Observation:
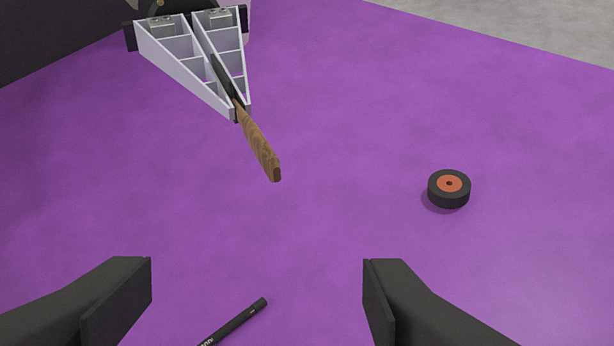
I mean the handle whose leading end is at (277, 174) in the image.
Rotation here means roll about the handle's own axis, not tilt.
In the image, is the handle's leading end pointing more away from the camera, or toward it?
toward
